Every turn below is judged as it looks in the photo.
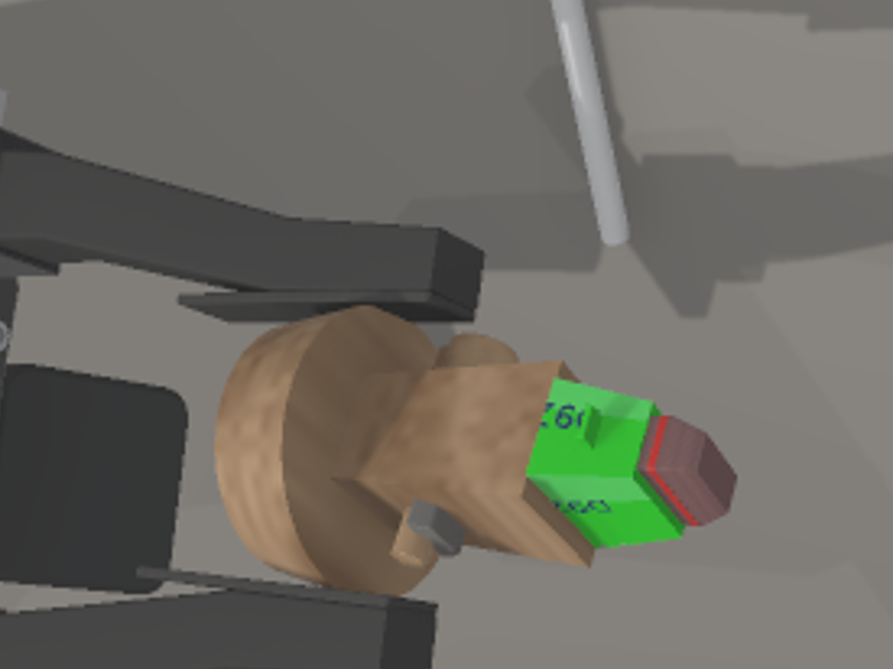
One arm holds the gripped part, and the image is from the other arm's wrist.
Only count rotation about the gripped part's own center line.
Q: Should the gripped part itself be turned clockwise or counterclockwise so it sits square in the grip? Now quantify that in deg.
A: 18° counterclockwise

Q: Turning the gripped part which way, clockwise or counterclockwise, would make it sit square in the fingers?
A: counterclockwise
